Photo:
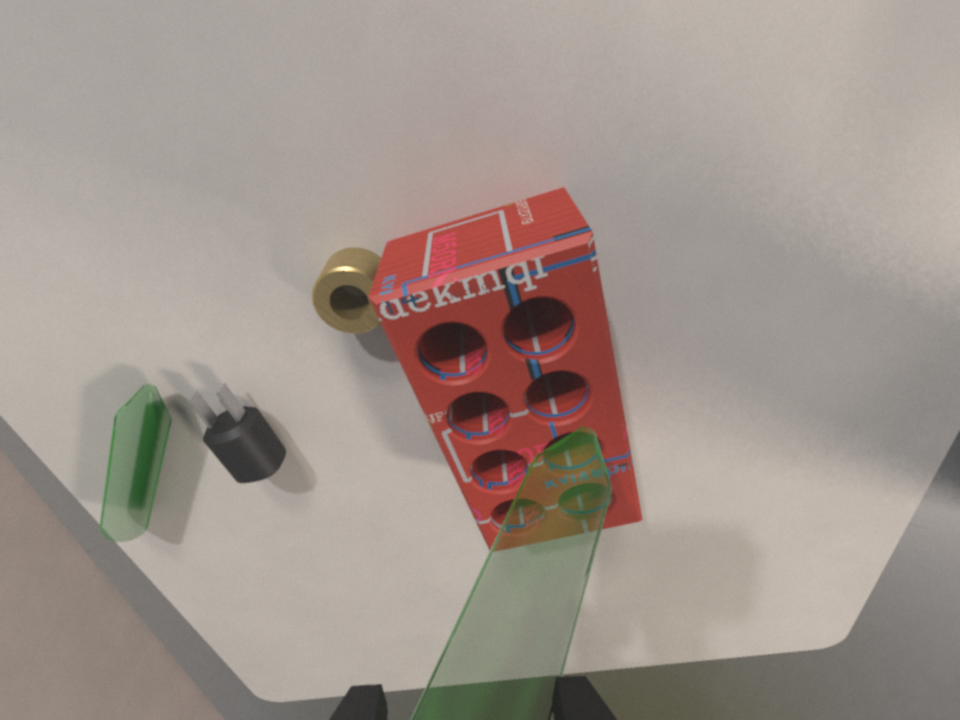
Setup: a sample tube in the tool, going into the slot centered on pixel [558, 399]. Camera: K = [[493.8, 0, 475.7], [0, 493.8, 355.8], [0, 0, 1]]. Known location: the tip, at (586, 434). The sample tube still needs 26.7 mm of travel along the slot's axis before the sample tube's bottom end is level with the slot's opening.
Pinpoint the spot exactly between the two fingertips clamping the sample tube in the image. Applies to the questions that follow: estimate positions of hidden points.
(469, 690)
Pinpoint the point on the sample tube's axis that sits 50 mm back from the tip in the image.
(526, 597)
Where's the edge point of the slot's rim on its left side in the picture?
(526, 407)
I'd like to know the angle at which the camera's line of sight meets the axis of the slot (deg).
40°
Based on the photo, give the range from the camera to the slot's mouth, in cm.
16.3 cm
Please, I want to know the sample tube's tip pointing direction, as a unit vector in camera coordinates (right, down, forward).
[0.40, -0.51, 0.76]
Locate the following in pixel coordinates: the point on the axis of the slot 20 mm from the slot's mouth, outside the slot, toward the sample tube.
(569, 442)
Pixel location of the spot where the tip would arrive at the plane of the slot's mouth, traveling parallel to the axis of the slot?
(568, 375)
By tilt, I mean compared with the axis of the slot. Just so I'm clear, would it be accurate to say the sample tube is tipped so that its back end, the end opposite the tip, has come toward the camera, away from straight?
Yes
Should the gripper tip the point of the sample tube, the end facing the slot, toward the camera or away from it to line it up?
Toward the camera
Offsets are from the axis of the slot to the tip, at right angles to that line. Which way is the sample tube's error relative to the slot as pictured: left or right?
Right
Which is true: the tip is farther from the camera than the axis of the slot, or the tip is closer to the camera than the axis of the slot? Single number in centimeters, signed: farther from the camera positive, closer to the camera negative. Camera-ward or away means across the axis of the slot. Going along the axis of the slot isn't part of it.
-0.83
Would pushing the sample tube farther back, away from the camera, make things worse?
No
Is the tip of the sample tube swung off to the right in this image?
Yes.
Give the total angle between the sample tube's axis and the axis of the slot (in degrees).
25°
